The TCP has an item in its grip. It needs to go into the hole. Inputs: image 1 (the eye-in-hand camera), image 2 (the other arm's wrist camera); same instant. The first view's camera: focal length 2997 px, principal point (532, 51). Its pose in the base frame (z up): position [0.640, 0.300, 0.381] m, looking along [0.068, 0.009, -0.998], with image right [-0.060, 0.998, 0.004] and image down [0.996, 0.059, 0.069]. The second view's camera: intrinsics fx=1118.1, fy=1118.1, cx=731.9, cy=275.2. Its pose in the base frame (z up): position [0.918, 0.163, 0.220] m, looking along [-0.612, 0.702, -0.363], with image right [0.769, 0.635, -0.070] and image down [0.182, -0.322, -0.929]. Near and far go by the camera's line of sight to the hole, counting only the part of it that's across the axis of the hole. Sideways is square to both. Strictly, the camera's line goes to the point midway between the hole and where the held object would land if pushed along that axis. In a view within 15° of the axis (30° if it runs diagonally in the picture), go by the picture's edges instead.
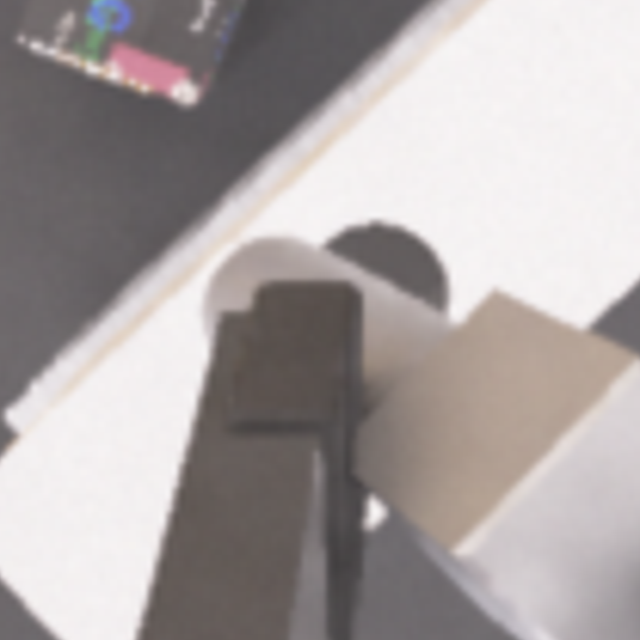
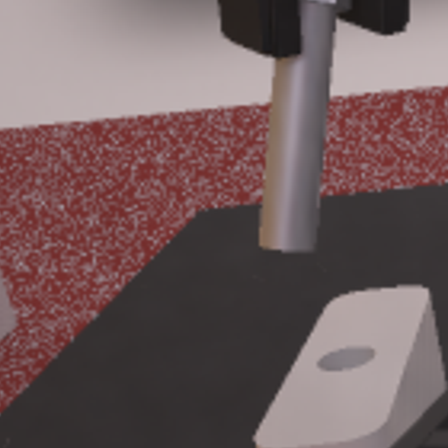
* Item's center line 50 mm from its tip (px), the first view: (460, 429)

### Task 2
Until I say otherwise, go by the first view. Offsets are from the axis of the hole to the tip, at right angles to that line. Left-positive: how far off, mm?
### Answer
6.8 mm
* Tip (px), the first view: (275, 308)
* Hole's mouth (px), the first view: (376, 294)
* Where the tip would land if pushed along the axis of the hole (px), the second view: (314, 366)
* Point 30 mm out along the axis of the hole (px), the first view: (359, 349)
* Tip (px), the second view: (287, 247)
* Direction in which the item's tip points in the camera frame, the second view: [-0.13, 0.98, 0.12]

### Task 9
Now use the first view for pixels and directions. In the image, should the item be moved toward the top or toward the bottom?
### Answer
Bottom

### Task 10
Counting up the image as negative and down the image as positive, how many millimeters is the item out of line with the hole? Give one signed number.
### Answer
-3.5 mm
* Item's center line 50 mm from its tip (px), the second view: (306, 29)
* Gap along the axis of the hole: 30.7 mm
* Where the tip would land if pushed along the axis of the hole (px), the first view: (302, 257)
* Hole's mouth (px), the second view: (346, 358)

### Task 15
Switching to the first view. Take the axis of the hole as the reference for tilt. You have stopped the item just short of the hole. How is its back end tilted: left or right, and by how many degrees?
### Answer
Right, 19°

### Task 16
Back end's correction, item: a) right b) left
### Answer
b
